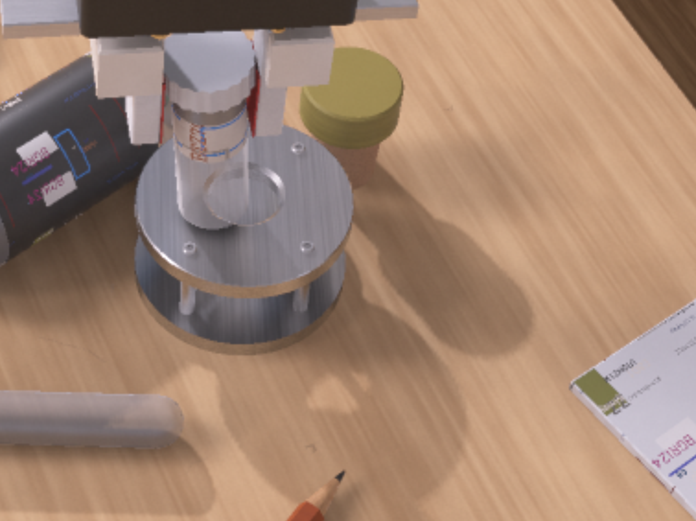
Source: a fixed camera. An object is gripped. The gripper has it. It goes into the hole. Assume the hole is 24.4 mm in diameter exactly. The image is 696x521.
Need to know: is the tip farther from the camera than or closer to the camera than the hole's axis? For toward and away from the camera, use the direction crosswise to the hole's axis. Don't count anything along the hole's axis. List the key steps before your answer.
Tip at x=213, y=202, hole at x=244, y=193
Gap along the axis ≈ 2.2 mm
Pushed straight in, it lands at x=213, y=206
Its miss has a component of 15.5 px closer to the camera
Scale that way ≈ 2.33 px/mm
Offset = 15.5 / 2.33 = 6.7 mm
So: Closer
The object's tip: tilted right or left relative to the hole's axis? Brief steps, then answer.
Tip at x=213, y=202
50 mm back along its center line: x=209, y=104
If it were straight, that would be at x=219, y=100
The difference has a component of 10.1 px left
At about 3.25 px/mm, that's 10.1 / 3.25 = 3.1 mm
Its tail end leans asin(3.1 / 50) = 4° that way, so its tip points right
So: Right
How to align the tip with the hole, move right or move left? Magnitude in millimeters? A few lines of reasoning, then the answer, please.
Tip at x=213, y=202, hole at x=244, y=193
Gap along the axis ≈ 2.2 mm
Pushed straight in, it lands at x=213, y=206
Its miss has a component of 30.1 px left
Scale that way ≈ 3.03 px/mm
Offset = 30.1 / 3.03 = 9.9 mm
So: Right, 9.9 mm
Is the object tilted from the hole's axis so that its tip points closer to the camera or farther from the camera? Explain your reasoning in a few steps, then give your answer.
If it were straight, the object would be seen about 39° from end-on
It's seen about 37° from end-on
Its tail end leans 39 - 37 = 2° closer to the camera, so its tip points farther from the camera
So: Farther
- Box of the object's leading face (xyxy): [181, 178, 245, 228]
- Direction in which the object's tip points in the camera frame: [-0.06, 0.65, 0.75]
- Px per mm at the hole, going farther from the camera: 2.3
